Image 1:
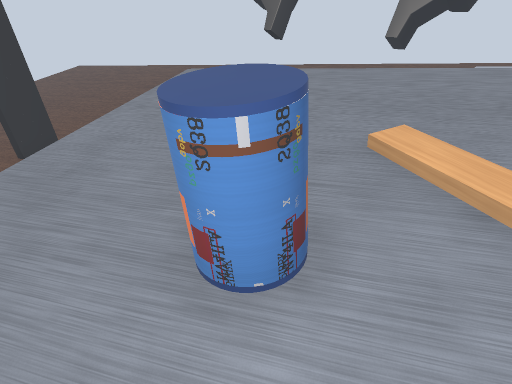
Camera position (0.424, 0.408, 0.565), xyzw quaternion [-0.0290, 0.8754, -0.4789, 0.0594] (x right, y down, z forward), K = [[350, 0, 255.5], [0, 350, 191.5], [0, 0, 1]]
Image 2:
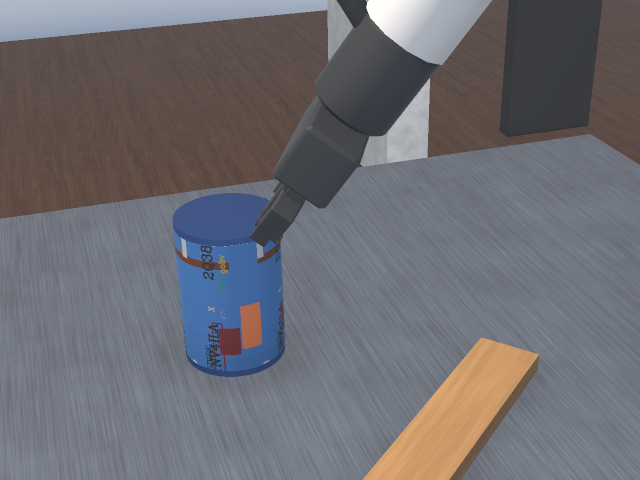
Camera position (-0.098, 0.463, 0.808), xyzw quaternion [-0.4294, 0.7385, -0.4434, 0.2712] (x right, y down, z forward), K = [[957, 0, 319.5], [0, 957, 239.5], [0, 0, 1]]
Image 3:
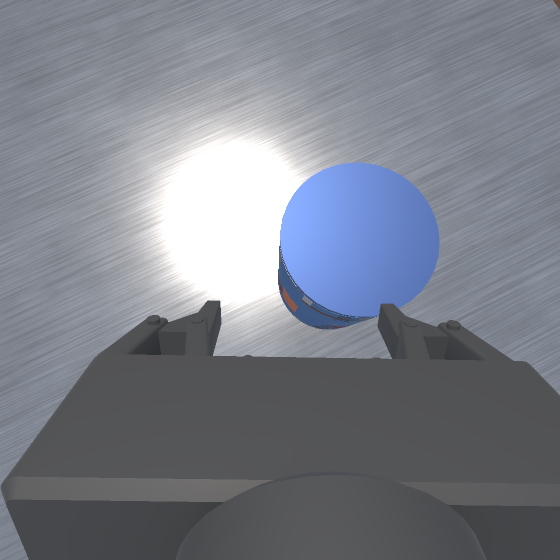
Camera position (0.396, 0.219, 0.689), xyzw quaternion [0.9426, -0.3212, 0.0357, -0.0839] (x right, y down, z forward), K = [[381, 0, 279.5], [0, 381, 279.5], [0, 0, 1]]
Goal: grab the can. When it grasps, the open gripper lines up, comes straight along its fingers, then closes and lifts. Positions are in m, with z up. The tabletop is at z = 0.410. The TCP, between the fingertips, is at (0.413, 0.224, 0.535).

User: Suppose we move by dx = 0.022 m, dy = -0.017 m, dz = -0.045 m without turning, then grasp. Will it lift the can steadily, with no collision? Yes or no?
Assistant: No

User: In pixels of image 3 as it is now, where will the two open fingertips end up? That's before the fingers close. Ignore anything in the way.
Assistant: (286, 322) and (409, 324)

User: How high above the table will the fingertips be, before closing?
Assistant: 0.080 m
